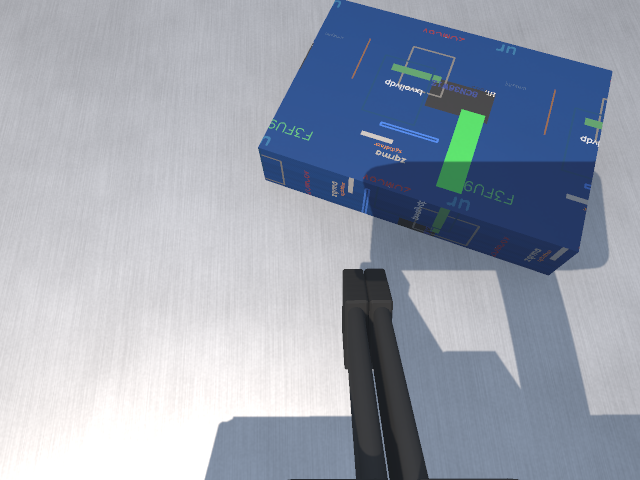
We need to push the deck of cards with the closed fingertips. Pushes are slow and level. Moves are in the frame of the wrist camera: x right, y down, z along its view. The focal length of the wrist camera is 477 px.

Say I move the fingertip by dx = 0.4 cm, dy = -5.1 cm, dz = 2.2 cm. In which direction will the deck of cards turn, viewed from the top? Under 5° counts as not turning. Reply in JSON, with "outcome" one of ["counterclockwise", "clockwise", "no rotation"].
{"outcome": "clockwise"}

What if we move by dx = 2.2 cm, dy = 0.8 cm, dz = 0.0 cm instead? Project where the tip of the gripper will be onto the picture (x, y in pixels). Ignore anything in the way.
[446, 331]
